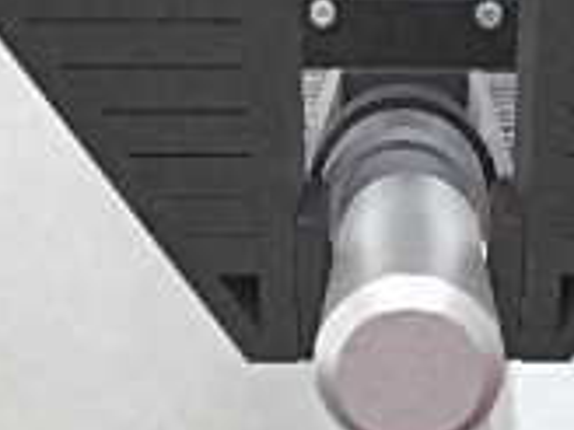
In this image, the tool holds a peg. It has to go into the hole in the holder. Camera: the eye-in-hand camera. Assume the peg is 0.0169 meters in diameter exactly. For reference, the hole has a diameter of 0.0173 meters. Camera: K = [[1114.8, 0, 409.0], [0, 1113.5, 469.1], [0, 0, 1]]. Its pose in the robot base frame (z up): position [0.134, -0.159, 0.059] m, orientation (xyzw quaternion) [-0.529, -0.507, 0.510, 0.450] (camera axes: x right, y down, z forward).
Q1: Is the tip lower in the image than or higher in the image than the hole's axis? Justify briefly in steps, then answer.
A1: Tip at [409, 240], hole at [402, 217]
Gap along the axis ≈ 15.5 mm
Pushed straight in, it lands at [409, 206]
Its miss has a component of 11.3 px toward the top of the picture
Scale that way ≈ 7.51 px/mm
Offset = 11.3 / 7.51 = 1.5 mm
Final answer: higher
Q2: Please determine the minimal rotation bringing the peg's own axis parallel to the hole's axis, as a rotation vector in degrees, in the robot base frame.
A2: [0, 0, 0]
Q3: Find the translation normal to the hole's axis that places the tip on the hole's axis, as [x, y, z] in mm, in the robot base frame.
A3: [-0.6, -1.0, -1.3]
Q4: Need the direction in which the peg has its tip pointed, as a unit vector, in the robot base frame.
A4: [-0.92, 0.00, 0.40]
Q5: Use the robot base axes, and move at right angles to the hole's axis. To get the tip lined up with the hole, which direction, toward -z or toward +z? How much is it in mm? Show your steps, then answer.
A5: Move to the right ≈ -0.9 mm, along [-0.04, 1.00, -0.08]
Move toward the bottom of the picture ≈ 1.5 mm, along [-0.40, -0.09, -0.91]
z: -0.9 × -0.08 + 1.5 × -0.91 = -1.3 mm
Final answer: 1.3 mm -z
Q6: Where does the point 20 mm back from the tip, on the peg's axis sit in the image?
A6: [409, 294]
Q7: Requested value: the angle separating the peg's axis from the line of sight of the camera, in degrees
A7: 16
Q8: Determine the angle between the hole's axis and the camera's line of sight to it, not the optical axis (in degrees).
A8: 15
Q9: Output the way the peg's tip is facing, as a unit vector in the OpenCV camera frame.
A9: [0.00, -0.47, 0.88]
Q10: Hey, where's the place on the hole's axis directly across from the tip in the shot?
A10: [402, 252]
